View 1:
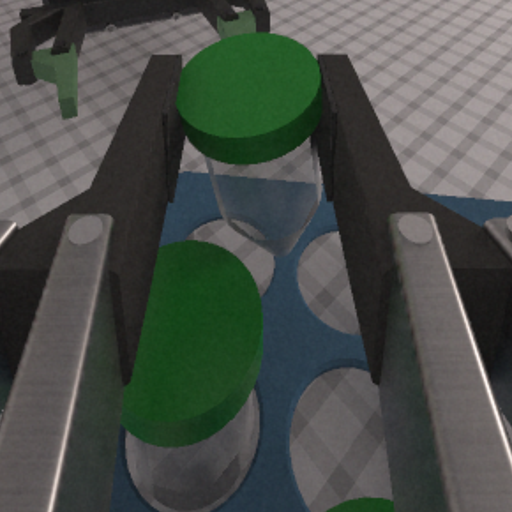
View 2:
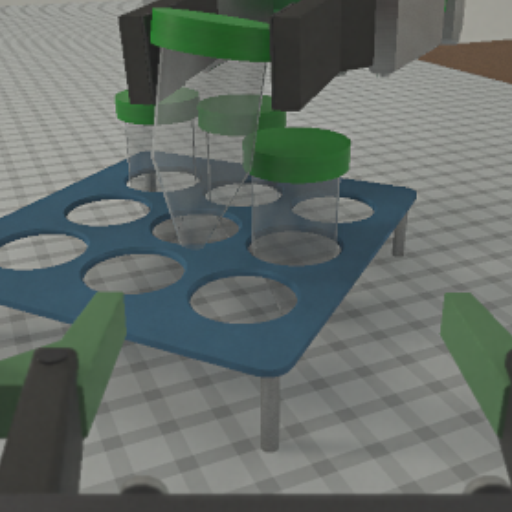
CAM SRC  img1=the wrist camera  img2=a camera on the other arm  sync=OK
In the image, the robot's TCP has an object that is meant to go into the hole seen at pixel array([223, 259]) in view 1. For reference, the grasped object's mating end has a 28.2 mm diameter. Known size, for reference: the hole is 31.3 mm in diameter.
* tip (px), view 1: [280, 244]
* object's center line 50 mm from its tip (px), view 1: [255, 120]
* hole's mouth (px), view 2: [243, 293]
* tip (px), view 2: [192, 244]
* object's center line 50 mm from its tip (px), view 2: [212, 72]
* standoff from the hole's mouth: 11.5 mm
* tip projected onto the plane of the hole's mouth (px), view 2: [194, 279]
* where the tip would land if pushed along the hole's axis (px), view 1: [280, 272]

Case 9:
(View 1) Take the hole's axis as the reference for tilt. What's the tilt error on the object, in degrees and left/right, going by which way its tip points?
7.4° right

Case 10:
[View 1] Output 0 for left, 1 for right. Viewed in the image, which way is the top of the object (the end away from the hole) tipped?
0

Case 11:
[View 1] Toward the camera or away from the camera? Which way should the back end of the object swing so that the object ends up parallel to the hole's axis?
away

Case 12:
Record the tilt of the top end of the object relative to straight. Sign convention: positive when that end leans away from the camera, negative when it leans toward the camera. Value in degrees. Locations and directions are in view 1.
-5.7°

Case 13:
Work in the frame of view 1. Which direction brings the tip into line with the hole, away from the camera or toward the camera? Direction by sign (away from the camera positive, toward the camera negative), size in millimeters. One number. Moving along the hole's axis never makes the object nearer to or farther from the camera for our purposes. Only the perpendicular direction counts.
4.9
